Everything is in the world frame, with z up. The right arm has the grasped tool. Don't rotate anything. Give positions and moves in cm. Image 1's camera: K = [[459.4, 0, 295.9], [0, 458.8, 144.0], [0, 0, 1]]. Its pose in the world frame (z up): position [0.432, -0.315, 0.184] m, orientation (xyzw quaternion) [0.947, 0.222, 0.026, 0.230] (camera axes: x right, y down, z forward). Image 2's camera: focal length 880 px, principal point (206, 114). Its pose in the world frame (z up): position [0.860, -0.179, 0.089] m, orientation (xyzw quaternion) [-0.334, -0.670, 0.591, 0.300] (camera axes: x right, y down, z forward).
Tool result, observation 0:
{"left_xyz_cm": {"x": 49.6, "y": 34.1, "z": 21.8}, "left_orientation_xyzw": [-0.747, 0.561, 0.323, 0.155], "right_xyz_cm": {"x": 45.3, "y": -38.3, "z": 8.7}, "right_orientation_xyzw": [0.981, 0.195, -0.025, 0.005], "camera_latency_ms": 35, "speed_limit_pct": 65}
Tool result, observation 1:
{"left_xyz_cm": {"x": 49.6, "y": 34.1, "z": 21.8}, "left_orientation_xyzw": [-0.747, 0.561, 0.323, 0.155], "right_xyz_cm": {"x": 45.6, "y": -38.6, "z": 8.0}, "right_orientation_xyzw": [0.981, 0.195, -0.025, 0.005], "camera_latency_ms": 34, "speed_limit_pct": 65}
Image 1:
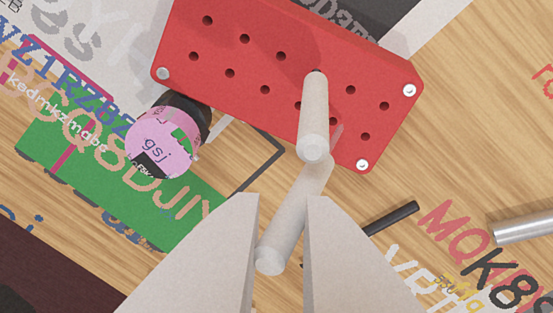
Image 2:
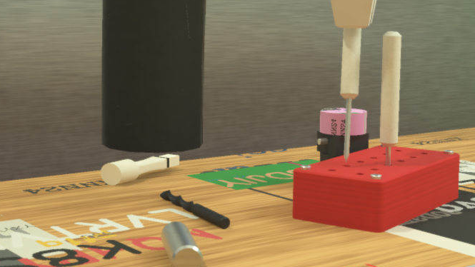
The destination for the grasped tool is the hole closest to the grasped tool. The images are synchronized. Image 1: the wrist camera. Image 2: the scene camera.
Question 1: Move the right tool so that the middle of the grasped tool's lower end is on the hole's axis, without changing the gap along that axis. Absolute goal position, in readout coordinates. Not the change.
{"x": 45.2, "y": -38.8, "z": 8.0}
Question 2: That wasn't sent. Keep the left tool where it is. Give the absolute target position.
{"x": 49.6, "y": 34.1, "z": 21.8}
